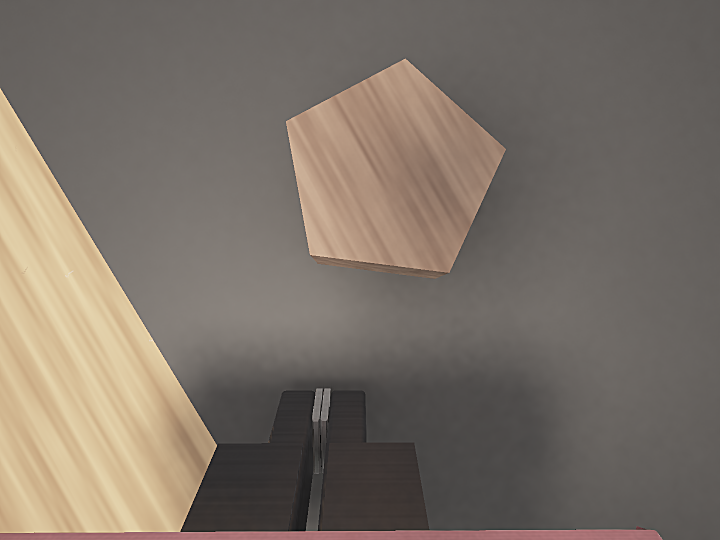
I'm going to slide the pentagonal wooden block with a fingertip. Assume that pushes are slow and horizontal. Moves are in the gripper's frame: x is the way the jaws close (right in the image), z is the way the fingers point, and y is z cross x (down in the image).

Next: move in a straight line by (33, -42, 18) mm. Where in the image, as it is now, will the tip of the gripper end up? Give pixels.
(435, 255)

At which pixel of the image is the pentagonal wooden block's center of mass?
(388, 182)

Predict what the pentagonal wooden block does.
It slides, and turns counterclockwise by about 20° (seen from above).
